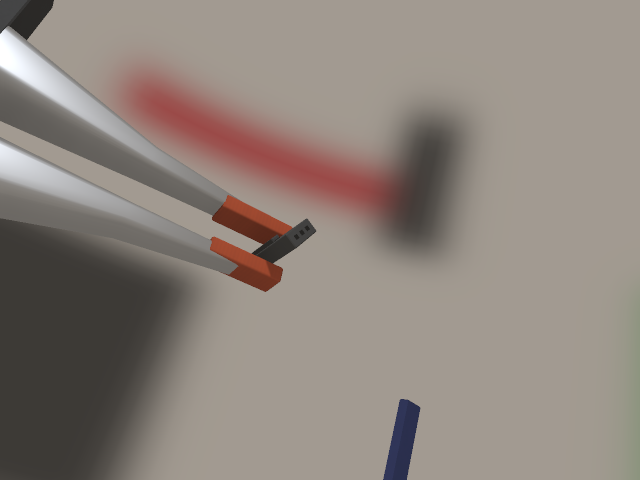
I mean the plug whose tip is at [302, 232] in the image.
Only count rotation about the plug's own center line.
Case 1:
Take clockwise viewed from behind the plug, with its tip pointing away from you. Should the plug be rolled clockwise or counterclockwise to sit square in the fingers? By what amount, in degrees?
Clockwise, 30.9 degrees
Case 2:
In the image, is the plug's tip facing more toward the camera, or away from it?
Toward
